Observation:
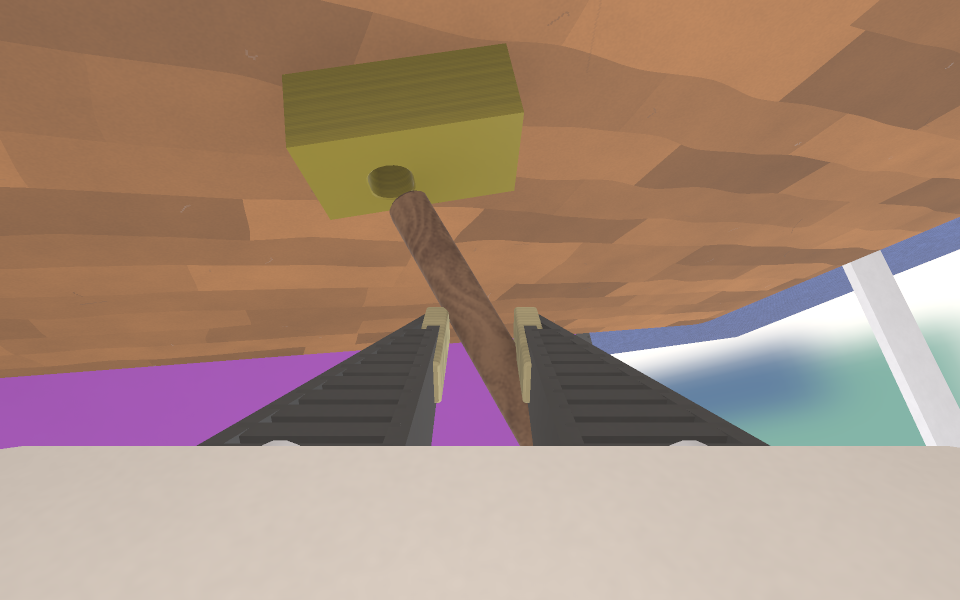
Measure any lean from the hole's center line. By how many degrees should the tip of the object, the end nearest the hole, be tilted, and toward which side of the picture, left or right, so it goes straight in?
19° to the right
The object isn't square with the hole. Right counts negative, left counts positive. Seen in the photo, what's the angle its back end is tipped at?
-19°
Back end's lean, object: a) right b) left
a
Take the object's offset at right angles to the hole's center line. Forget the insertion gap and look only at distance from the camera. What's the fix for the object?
Move it toward the camera.
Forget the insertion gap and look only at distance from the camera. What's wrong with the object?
Too far from the camera.
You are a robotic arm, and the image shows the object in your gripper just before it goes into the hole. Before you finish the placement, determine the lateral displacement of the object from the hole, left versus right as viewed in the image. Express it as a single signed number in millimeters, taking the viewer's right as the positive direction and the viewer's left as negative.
+3.3 mm
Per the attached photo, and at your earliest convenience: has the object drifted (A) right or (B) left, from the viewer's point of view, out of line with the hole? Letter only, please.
A
